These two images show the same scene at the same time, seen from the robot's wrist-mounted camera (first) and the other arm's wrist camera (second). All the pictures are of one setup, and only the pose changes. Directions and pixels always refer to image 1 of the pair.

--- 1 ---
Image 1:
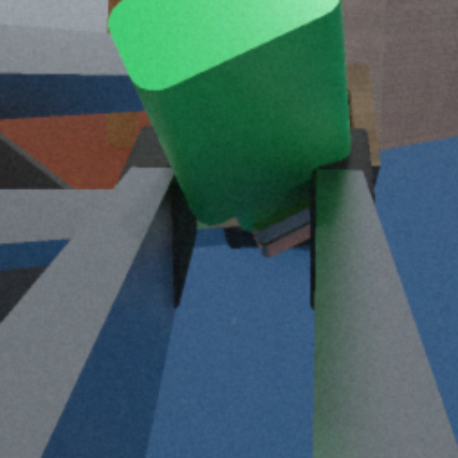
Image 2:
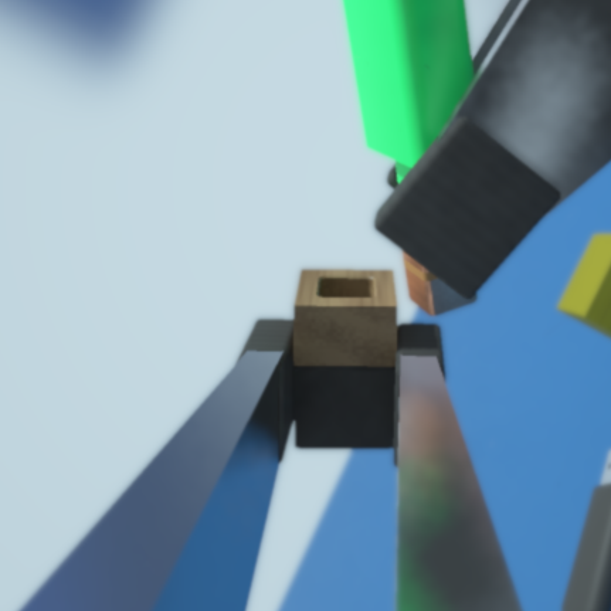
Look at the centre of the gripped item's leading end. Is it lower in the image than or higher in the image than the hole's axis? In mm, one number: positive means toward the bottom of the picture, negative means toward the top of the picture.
15
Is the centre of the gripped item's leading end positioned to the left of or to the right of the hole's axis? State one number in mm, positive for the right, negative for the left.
-6
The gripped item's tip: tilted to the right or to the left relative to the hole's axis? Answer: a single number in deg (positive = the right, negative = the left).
3
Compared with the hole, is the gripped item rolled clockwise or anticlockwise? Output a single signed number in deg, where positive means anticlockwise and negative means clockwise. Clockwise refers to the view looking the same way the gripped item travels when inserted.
22
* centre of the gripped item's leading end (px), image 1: (279, 222)
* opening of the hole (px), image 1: (322, 118)

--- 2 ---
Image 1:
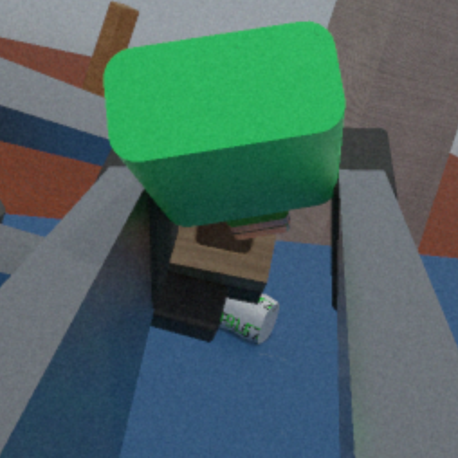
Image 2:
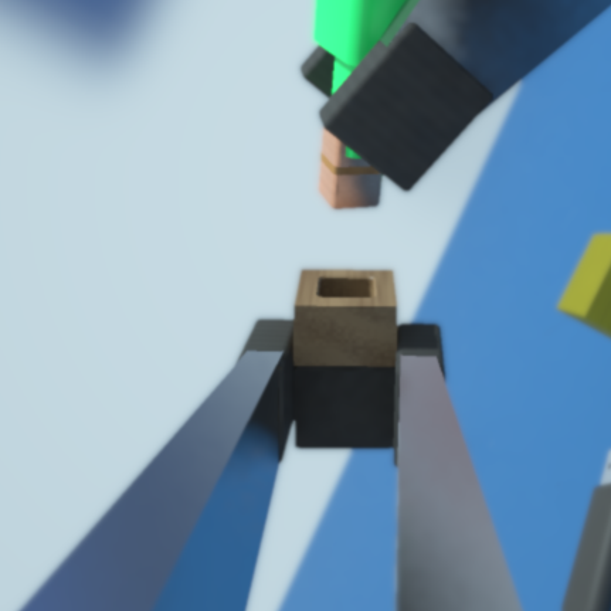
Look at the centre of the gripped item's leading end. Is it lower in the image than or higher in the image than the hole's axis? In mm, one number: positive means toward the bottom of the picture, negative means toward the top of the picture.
1
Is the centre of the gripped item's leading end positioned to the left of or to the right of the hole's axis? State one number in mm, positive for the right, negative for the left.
4
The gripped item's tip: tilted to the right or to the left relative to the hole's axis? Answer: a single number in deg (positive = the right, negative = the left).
6
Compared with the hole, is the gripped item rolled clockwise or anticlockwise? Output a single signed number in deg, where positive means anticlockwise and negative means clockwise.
20
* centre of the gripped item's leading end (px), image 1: (258, 207)
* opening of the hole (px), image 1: (227, 220)
